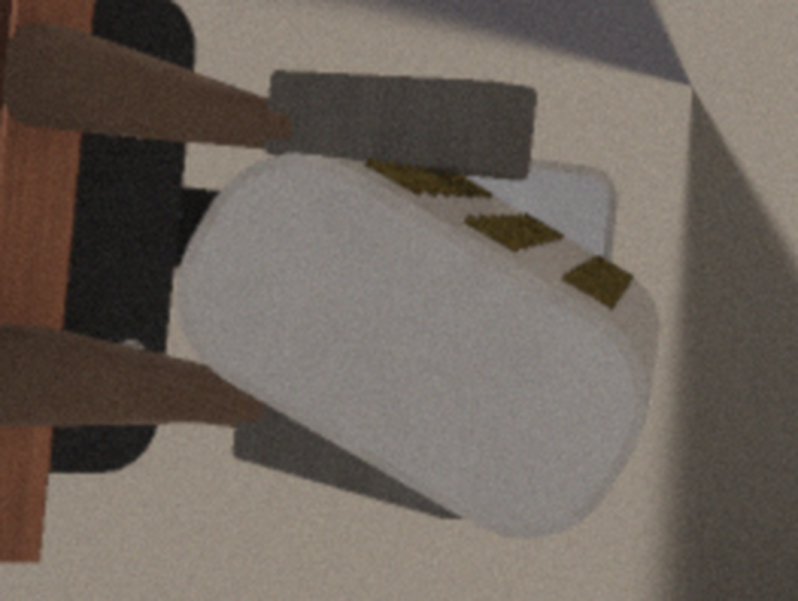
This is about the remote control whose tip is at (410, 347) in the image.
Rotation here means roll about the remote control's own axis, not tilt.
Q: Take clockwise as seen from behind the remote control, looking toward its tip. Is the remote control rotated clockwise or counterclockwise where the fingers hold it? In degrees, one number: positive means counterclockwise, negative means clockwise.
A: +24
